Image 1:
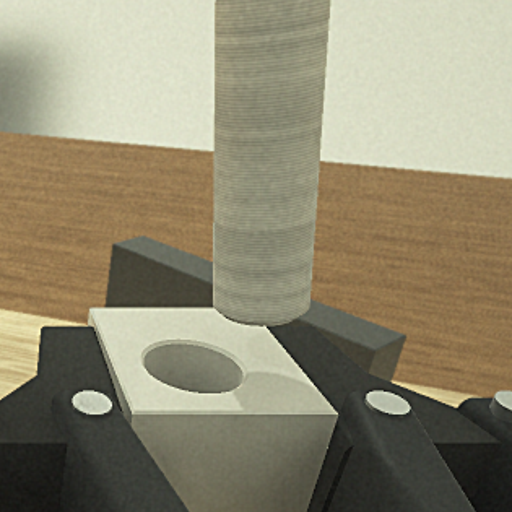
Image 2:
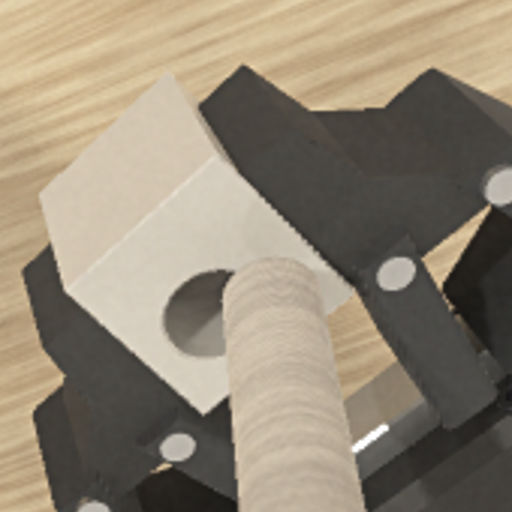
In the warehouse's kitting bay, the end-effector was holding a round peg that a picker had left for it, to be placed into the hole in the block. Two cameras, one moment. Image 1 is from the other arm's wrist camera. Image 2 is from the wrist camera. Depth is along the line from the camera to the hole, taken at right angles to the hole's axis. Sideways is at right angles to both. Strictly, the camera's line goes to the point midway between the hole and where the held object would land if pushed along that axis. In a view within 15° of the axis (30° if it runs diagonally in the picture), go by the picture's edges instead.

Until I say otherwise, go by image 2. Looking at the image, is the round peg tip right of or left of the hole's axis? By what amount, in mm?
6.9 mm right

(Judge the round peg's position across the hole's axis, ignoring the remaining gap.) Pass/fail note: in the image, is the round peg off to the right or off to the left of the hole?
Off to the right

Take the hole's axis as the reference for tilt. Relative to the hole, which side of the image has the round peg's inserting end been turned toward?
Right

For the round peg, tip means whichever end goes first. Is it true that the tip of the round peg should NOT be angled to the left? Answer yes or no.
no

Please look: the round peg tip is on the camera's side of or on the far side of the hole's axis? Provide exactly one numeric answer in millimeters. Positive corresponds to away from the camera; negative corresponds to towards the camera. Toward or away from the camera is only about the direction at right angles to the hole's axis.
-3.4

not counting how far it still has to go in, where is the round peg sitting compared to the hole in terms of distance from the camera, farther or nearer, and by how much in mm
nearer, 3.4 mm
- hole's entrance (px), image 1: (193, 364)
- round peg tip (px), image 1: (259, 310)
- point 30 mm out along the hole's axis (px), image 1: (240, 131)
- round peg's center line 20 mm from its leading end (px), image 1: (265, 152)
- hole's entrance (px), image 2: (214, 316)
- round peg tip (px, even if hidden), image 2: (270, 294)
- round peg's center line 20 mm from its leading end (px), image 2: (283, 386)
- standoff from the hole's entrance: 7.2 mm
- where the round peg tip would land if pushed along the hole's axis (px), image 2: (256, 269)
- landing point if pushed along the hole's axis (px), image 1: (247, 359)

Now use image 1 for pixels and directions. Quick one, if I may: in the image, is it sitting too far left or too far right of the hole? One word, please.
right

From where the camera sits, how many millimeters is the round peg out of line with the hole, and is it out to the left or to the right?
6.3 mm, to the right

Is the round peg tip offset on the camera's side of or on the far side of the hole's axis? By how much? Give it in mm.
4.4 mm to the far side
